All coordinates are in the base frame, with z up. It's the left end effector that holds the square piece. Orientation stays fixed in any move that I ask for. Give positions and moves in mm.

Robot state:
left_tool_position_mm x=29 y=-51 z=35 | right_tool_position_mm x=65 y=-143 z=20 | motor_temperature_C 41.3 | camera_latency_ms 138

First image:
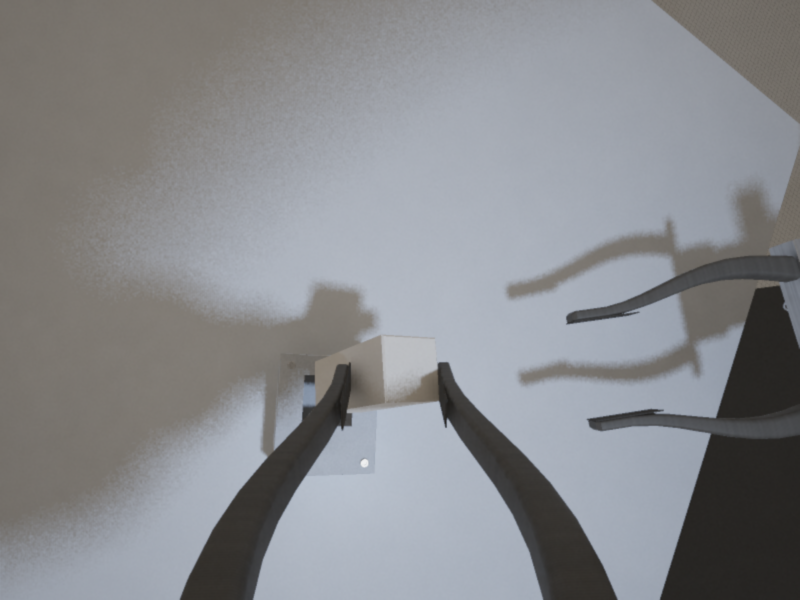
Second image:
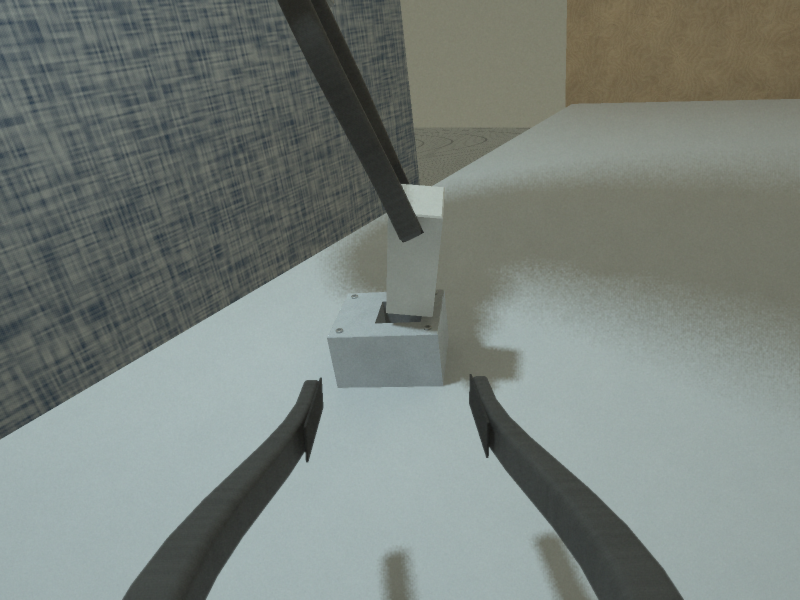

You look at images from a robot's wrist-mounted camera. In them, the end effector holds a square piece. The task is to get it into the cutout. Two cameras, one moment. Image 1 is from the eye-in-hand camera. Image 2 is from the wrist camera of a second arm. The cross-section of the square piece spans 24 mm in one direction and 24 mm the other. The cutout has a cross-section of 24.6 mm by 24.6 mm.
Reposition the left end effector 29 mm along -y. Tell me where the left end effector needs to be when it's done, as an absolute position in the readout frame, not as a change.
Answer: x=29 y=-80 z=35
